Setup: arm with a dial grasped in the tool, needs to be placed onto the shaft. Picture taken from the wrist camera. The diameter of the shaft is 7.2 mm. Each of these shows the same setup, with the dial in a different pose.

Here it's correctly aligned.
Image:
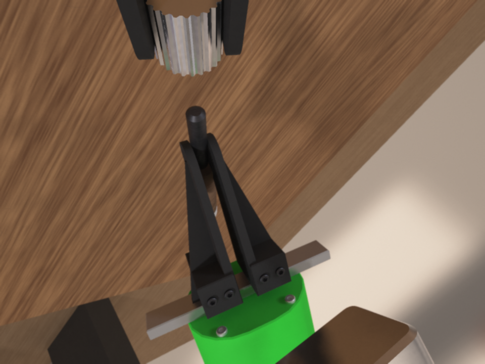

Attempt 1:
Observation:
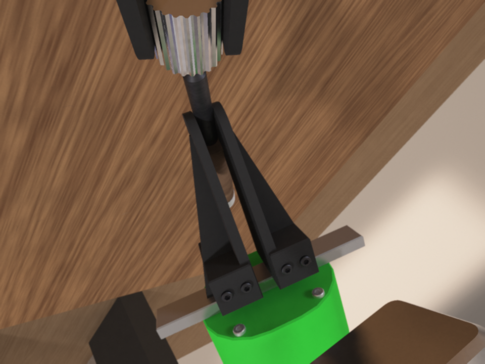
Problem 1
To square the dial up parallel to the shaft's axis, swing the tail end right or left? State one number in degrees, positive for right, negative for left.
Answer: -5
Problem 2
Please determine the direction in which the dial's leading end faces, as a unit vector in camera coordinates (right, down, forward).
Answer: [-0.07, 0.40, 0.91]

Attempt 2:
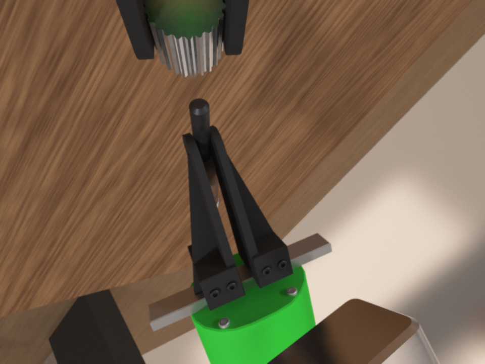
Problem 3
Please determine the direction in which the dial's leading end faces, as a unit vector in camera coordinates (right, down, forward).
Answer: [-0.10, 0.14, 0.99]

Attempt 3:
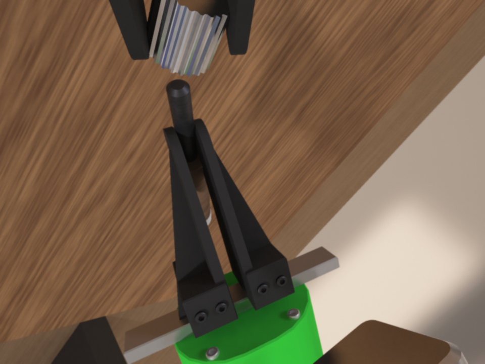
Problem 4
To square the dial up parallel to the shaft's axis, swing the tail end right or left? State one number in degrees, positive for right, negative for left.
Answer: -21
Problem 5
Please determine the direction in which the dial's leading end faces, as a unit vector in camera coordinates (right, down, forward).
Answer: [-0.41, 0.49, 0.77]
